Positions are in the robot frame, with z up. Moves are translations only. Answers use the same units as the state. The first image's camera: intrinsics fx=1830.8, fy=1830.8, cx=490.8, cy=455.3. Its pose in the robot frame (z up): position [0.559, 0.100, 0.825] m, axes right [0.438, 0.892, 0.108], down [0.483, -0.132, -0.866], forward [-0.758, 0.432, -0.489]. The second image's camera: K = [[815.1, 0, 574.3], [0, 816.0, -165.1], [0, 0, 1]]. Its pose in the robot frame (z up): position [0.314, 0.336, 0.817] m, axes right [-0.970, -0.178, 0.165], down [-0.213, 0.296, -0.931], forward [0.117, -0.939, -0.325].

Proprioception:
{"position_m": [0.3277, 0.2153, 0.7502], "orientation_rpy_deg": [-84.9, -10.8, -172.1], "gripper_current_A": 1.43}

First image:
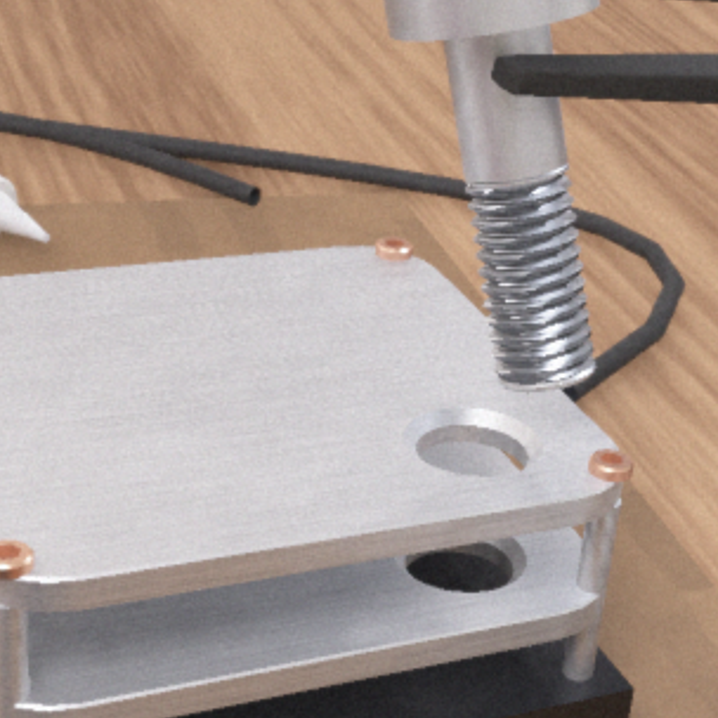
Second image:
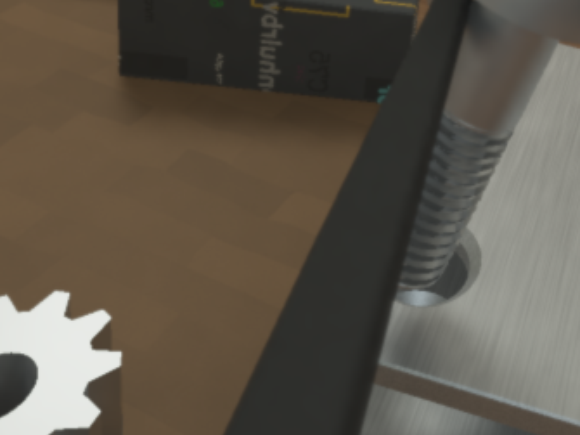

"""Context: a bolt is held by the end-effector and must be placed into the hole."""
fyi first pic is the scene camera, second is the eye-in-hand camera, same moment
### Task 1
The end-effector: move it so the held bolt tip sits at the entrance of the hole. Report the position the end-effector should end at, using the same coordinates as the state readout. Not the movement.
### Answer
[0.3262, 0.2048, 0.7395]
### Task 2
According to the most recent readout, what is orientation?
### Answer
[-84.9, -10.8, -172.1]
